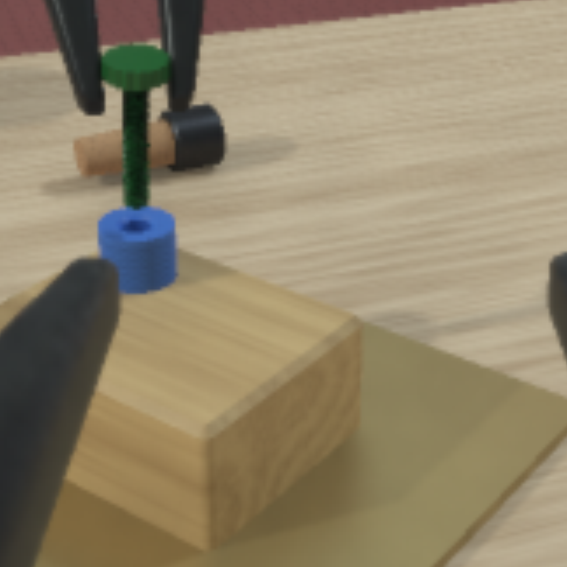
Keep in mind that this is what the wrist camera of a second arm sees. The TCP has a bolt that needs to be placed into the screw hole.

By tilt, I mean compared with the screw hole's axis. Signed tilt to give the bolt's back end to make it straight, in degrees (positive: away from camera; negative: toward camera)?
+5°
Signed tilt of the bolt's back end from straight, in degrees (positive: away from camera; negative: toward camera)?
-5°
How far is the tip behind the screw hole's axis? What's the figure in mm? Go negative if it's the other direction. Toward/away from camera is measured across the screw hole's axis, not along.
-4.3
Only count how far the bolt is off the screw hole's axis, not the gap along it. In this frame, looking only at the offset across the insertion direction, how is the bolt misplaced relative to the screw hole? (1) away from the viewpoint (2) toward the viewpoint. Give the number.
2
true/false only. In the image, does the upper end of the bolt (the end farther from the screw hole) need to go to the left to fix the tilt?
true
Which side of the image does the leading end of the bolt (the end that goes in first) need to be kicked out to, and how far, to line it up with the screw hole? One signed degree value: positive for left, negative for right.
-2°
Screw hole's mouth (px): [136, 223]
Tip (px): [136, 203]
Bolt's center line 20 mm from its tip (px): [136, 123]
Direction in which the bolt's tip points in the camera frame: [-0.07, 0.84, 0.54]
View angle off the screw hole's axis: 63°
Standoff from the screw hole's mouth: 7.4 mm
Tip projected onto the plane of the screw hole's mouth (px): [138, 232]
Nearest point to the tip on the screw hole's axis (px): [134, 194]
